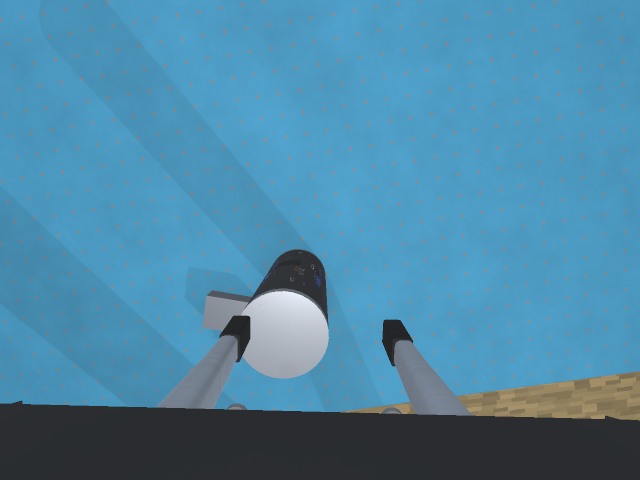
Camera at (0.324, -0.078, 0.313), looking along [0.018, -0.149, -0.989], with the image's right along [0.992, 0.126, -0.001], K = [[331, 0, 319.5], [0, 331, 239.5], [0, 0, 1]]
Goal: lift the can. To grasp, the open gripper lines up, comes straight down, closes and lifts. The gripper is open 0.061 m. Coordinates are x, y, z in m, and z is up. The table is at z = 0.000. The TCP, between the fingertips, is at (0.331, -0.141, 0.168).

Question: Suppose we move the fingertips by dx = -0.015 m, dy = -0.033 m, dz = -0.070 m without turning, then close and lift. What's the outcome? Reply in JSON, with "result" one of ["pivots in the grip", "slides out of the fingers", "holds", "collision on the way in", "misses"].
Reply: {"result": "holds"}

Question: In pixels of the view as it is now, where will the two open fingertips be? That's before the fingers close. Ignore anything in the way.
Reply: (245, 328) and (334, 331)

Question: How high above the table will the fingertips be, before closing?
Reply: 0.098 m

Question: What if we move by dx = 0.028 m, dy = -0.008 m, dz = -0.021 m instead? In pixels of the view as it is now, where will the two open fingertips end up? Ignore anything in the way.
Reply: (309, 332) and (424, 335)

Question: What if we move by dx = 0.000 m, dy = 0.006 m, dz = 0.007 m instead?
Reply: (248, 321) and (387, 324)

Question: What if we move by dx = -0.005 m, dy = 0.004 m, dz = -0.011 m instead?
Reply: (246, 309) and (369, 313)

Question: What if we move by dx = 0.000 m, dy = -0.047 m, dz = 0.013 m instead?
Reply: (234, 438) and (371, 441)
